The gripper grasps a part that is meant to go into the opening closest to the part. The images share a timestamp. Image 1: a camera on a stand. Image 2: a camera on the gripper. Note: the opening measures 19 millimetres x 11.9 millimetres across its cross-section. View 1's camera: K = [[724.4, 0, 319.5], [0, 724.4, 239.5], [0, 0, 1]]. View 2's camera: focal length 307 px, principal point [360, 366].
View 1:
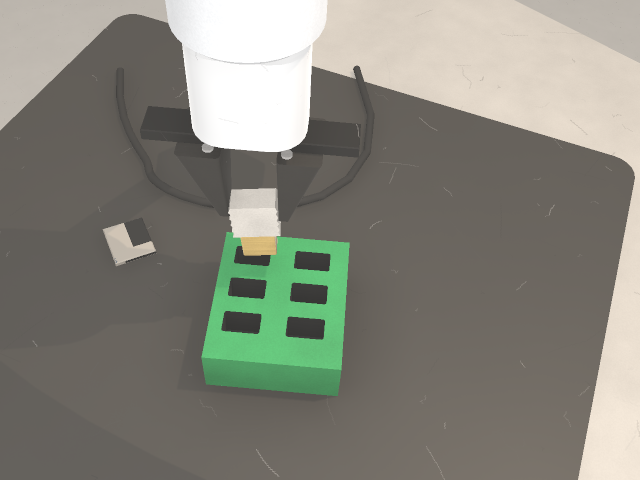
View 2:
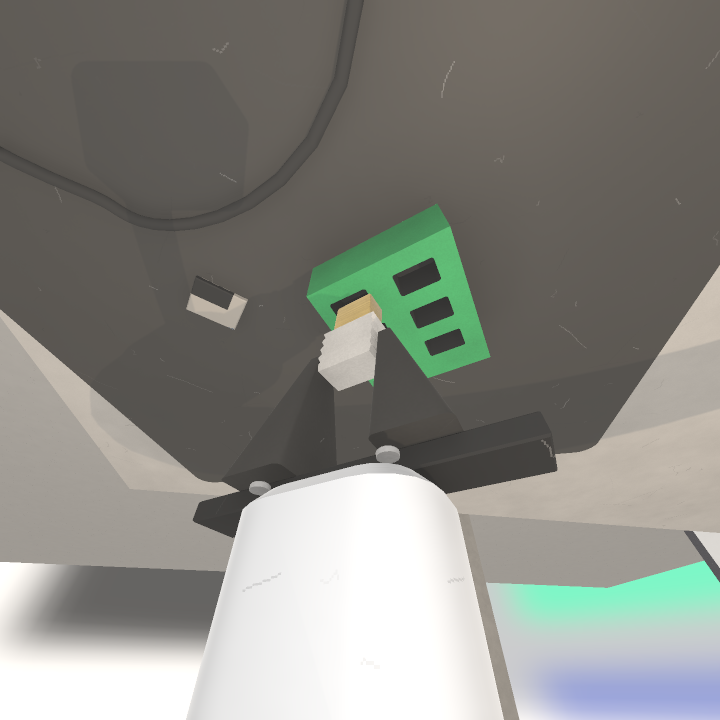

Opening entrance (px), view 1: [252, 255]
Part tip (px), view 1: [260, 247]
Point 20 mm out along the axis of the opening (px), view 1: [251, 232]
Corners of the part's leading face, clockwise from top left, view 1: [245, 241], [276, 240], [276, 254], [244, 255]
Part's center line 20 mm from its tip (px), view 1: [256, 223]
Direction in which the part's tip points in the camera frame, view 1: [0.04, 0.63, 0.78]
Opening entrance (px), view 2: [352, 306]
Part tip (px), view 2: [359, 309]
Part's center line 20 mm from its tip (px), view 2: [356, 338]
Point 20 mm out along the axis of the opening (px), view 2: [352, 332]
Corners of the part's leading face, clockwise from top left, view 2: [338, 309], [370, 293], [381, 309], [350, 323]
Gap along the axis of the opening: 6.4 mm
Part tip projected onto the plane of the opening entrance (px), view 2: [359, 301]
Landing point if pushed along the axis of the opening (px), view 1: [261, 255]
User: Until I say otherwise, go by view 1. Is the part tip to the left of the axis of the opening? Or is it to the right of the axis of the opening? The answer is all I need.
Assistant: Right
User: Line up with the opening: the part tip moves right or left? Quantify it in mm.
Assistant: Left, 4.4 mm
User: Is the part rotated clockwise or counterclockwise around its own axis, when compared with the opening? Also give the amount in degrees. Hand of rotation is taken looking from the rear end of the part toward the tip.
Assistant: Counterclockwise, 5°
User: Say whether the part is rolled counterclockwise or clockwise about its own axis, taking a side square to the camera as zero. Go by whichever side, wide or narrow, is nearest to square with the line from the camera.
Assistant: Clockwise
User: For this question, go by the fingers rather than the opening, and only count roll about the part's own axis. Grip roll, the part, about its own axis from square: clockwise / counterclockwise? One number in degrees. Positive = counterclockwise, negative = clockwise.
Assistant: +5
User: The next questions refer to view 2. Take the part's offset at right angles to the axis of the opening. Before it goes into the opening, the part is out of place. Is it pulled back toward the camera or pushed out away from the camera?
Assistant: Pulled back
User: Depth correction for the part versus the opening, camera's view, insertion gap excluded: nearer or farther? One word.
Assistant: farther
